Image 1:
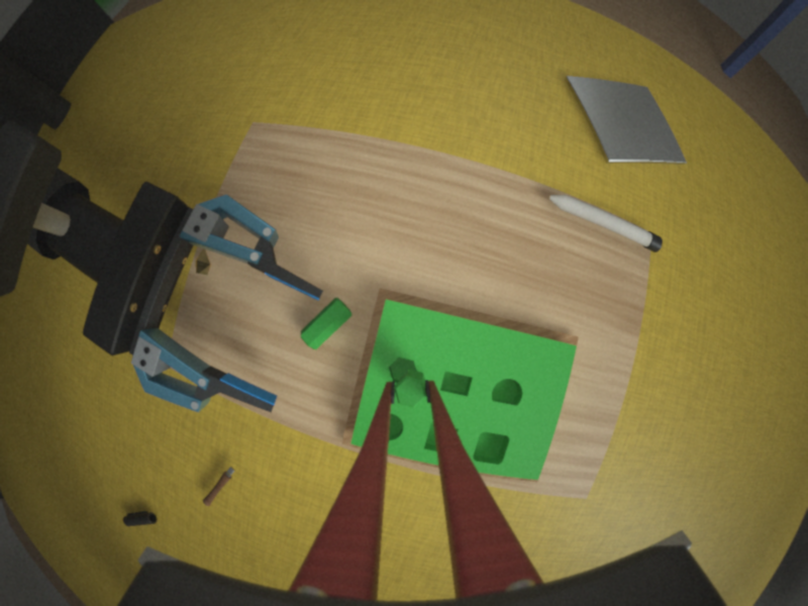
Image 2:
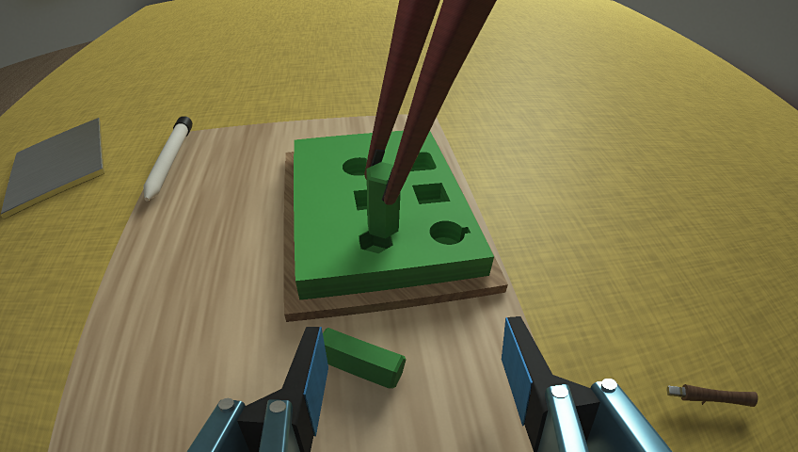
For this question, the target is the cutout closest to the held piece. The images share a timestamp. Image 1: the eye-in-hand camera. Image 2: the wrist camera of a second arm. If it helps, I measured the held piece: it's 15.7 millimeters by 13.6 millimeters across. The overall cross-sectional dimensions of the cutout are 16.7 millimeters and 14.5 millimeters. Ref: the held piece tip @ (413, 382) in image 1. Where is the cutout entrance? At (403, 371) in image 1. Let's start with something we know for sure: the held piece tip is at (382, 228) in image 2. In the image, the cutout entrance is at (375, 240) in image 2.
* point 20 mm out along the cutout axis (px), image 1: (401, 376)
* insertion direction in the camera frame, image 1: [0.04, 0.09, 0.99]
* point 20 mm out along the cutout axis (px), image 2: (375, 206)
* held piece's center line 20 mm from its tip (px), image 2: (383, 195)
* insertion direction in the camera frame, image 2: [-0.02, 0.75, 0.66]
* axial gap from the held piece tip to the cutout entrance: 0 mm
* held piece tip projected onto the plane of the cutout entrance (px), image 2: (382, 229)
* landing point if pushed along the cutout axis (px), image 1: (413, 382)

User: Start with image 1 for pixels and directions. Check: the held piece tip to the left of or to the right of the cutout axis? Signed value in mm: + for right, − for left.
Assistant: 6

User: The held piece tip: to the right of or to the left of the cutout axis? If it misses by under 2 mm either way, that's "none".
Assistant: right

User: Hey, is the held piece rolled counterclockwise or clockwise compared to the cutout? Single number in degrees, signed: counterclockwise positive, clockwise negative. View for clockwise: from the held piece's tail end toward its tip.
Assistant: -1

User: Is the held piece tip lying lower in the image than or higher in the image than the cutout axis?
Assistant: lower

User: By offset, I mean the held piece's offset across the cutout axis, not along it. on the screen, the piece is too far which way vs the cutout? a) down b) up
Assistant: a
